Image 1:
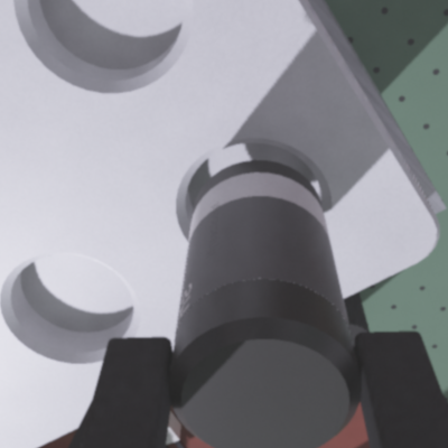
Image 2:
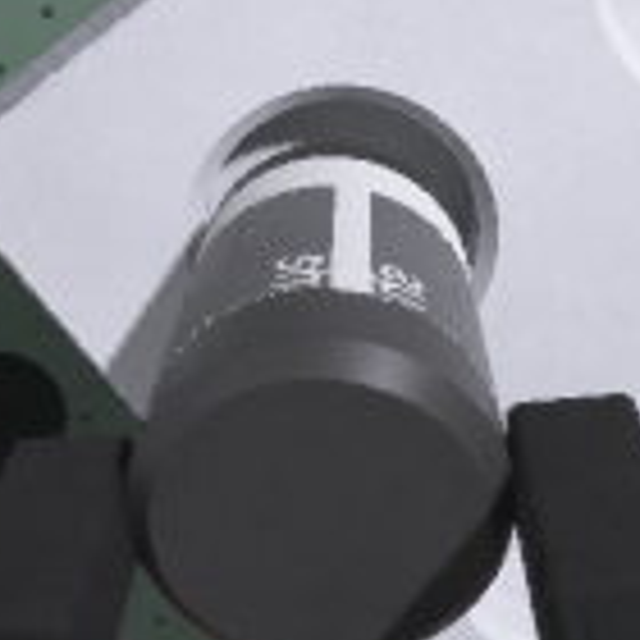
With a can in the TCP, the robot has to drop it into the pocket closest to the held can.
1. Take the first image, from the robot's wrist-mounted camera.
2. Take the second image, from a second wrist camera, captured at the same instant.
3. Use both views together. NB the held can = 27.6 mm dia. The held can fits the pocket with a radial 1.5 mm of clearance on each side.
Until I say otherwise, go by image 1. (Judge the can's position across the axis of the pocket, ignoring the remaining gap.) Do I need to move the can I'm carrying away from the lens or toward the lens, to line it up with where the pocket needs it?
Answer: I need to move it away from the lens.
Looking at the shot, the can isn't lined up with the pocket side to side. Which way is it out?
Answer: Right
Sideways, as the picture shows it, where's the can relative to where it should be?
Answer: Too far right
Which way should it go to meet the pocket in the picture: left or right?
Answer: Left
